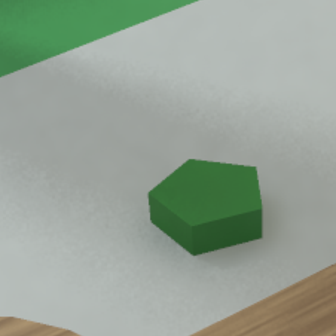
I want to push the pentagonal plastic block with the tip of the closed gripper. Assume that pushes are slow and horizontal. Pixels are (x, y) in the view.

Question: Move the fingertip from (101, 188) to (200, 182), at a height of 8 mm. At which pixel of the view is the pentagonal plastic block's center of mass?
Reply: (210, 204)

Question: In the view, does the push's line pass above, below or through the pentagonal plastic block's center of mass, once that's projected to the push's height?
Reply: Above it

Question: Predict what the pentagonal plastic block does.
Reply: It slides, and turns clockwise by about 20° (seen from above).
